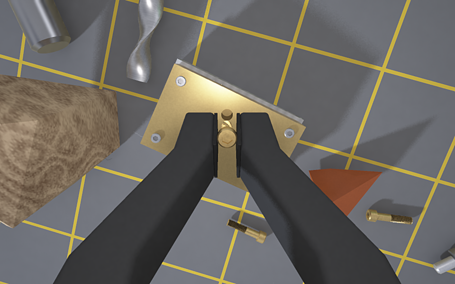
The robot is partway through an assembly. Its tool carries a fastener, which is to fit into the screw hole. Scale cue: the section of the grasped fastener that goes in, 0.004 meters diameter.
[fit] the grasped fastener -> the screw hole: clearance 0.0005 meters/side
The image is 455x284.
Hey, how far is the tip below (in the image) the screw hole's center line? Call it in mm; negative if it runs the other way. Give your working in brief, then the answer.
Tip at (226, 125), screw hole at (227, 114)
Gap along the axis ≈ 21.6 mm
Pushed straight in, it lands at (226, 116)
Its miss has a component of 2.1 px down in the image
Scale that way ≈ 2.26 px/mm
Offset = 2.1 / 2.26 = 0.9 mm
Answer: +0.9
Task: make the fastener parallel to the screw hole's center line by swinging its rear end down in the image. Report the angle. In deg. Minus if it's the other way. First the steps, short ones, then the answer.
Tip at (226, 125)
20 mm back along its center line: (227, 137)
If it were straight, that would be at (226, 137)
The difference has a component of 0.0 px up in the image
At about 3.13 px/mm, that's 0.0 / 3.13 = 0.0 mm
Its rear end leans asin(0.0 / 20) = 0° that way
Answer: 0
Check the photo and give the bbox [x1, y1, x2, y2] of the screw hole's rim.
[221, 109, 232, 120]
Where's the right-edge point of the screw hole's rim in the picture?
(232, 114)
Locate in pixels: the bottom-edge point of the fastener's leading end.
(226, 131)
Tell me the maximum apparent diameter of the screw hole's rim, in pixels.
12
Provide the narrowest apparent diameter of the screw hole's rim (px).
11
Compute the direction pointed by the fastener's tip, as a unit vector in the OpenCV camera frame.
[0.00, -0.23, 0.97]
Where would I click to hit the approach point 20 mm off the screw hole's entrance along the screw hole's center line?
(227, 122)
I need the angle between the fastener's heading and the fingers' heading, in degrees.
30
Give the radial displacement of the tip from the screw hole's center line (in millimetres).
0.9
